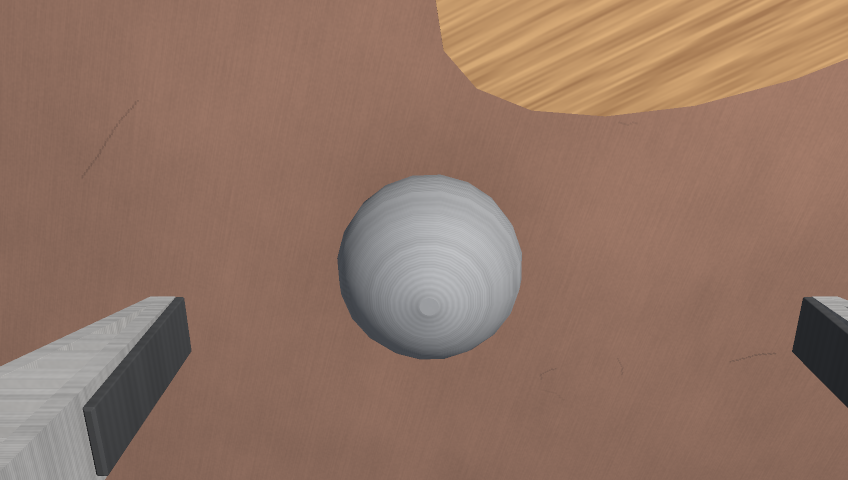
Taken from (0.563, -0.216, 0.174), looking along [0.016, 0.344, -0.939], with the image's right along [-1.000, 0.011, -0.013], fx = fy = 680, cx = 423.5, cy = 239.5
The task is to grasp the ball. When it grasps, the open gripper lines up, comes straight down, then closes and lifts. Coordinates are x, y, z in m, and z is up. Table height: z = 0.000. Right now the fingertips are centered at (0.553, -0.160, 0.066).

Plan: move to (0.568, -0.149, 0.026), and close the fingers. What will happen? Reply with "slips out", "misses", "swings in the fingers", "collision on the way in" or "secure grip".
secure grip
